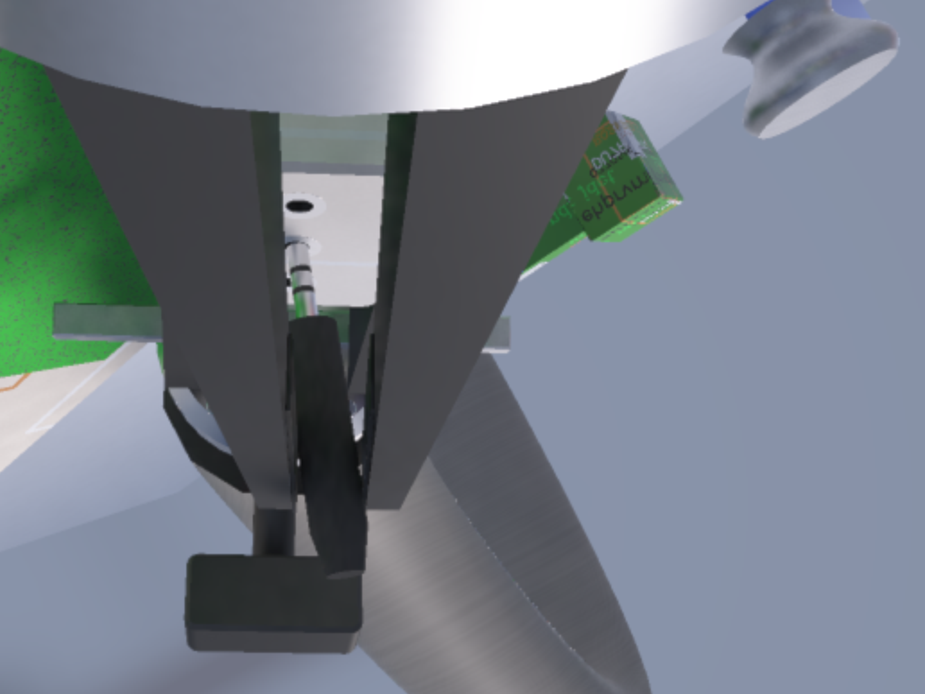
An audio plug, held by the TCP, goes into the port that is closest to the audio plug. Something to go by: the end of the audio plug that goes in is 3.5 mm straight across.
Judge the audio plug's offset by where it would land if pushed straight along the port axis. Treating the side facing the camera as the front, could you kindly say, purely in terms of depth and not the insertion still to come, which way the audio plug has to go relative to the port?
Toward the back
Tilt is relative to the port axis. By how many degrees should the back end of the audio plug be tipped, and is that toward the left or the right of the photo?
9°, toward the left.
